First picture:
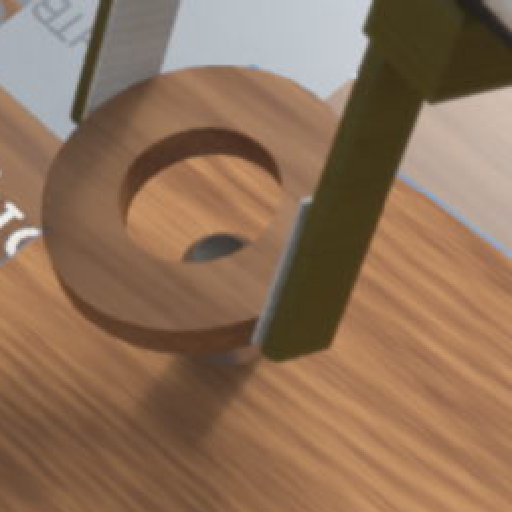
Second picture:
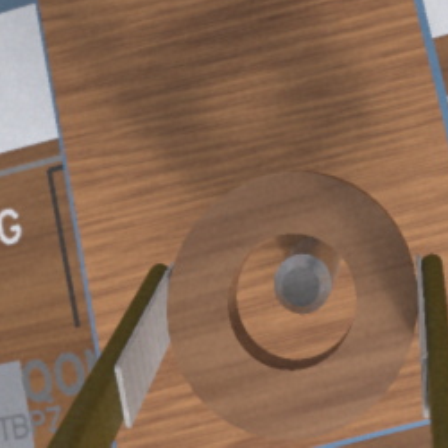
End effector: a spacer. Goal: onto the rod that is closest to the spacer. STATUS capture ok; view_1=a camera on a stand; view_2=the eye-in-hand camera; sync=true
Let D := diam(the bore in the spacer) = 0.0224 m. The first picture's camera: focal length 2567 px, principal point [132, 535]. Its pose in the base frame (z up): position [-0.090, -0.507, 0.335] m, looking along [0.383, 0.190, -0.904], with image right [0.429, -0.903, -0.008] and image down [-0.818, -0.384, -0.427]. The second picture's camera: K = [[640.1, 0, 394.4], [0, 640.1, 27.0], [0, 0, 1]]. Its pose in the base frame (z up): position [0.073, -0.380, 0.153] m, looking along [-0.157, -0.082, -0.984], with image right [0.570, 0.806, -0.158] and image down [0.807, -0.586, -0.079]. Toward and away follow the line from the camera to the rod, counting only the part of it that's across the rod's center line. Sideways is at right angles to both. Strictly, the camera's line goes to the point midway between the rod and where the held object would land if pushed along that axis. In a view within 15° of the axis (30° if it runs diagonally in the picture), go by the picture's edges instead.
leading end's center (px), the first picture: [206, 221]
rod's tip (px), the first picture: [220, 256]
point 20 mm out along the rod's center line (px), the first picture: [207, 163]
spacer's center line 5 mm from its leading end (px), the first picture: [200, 199]
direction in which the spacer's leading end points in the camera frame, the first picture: [0.17, 0.48, 0.86]
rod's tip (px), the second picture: [300, 286]
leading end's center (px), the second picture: [297, 293]
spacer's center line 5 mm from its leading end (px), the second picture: [293, 299]
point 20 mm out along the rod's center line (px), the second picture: [281, 321]
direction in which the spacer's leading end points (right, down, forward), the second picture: [0.02, 0.19, 0.98]
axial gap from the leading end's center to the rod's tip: 7.8 mm
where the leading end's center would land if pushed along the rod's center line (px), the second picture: [304, 281]
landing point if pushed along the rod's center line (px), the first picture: [211, 256]

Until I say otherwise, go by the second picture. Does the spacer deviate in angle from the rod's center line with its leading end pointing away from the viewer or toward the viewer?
away

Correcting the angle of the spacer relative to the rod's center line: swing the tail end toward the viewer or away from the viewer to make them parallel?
away

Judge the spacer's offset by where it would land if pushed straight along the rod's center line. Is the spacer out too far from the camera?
No

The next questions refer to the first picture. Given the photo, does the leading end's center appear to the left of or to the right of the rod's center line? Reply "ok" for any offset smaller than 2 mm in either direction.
ok

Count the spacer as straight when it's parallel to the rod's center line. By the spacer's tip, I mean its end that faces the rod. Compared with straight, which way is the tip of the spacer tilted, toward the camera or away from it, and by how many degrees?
Away from the camera, 2°

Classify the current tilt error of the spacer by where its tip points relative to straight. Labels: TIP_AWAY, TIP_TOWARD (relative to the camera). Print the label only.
TIP_AWAY
